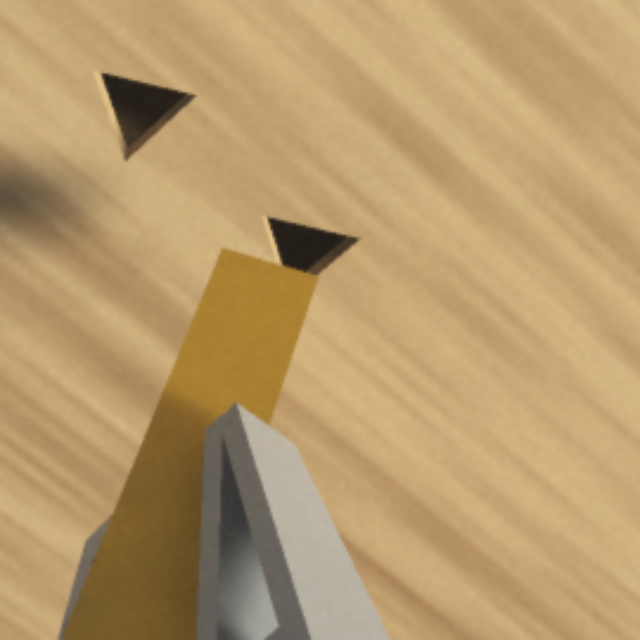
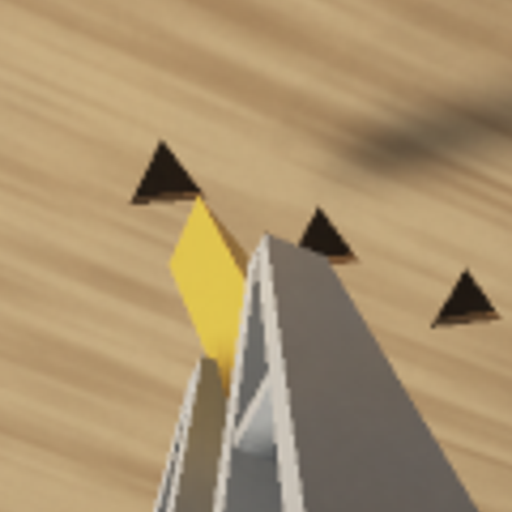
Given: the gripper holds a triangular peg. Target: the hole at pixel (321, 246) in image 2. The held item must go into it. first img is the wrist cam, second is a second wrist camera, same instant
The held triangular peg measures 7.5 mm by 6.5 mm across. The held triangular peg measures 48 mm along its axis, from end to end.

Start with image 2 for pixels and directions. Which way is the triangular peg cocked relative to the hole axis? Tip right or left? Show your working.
Tip at (203, 235)
10 mm back along its center line: (224, 276)
If it were straight, that would be at (206, 283)
The difference has a component of 18.5 px right
At about 11.25 px/mm, that's 18.5 / 11.25 = 1.6 mm
Its tail end leans asin(1.6 / 10) = 9° that way, so its tip points left
Answer: left
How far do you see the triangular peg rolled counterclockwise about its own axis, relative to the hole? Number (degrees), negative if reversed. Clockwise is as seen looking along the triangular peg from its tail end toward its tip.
2
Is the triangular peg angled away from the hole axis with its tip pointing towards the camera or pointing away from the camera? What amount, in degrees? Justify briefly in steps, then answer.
Tip at (203, 235)
10 mm back along its center line: (224, 276)
If it were straight, that would be at (206, 283)
The difference has a component of 3.6 px towards the camera
At about 10.01 px/mm, that's 3.6 / 10.01 = 0.4 mm
Its tail end leans asin(0.4 / 10) = 2° that way, so its tip points away from the camera
Answer: away, 2°
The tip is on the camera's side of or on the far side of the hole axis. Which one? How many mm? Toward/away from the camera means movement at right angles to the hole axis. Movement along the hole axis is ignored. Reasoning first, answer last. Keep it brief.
Image 2: tip at (203, 235), hole at (321, 246)
Image 1: tip at (265, 282), hole at (138, 109)
Let g be the gap along the axis, d the offset away from image 2's camera, and s the offset to the right in image 2
s ≈ -11.4 mm
In image 2 it looks -3.6 mm out along the axis: 0.45 g + 0.89 d + 0.08 s = -3.6
In image 1 it looks 11.0 mm out along the axis: 0.47 g - 0.88 d + 0.01 s = 11.0
Solving: g = 9.2 mm, d = -7.7 mm
Answer: camera's side, 7.7 mm
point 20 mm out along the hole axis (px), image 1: (114, 247)
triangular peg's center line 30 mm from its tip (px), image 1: (171, 535)
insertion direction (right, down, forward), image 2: [-0.09, -0.32, 0.94]
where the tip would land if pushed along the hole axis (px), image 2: (201, 197)
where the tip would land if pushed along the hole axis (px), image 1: (268, 219)
